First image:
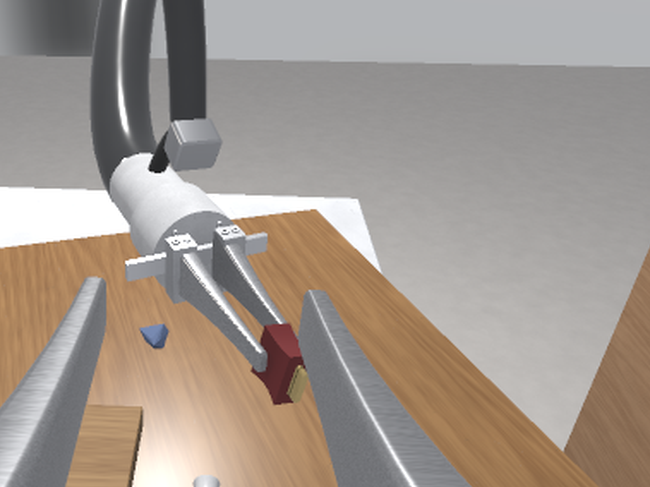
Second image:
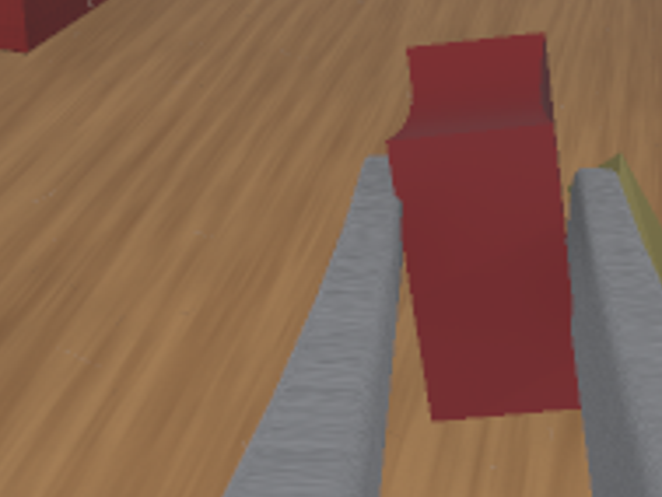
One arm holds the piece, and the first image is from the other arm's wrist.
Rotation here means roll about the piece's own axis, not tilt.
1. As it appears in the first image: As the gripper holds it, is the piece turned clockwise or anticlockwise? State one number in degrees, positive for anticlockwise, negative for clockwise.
-11
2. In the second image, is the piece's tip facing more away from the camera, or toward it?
Away
